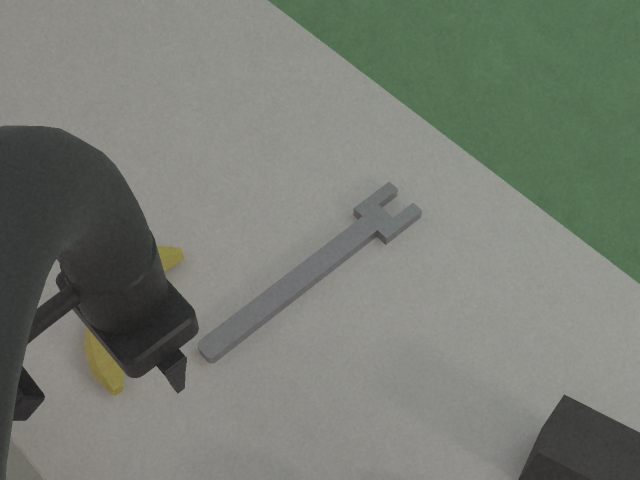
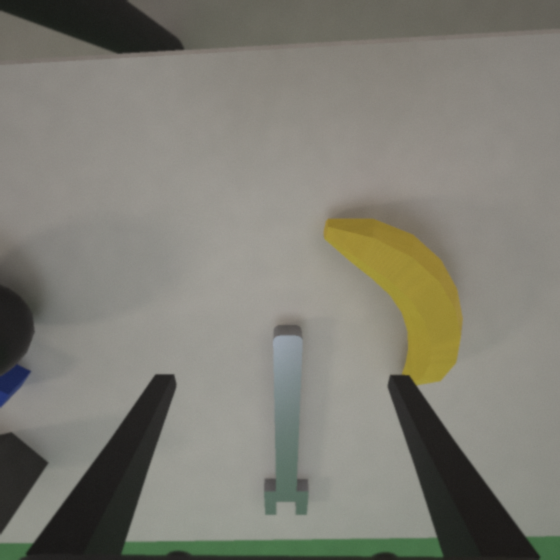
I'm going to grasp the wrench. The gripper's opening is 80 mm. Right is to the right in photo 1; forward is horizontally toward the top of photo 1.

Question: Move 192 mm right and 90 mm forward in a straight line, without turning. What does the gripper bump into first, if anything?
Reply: Nothing
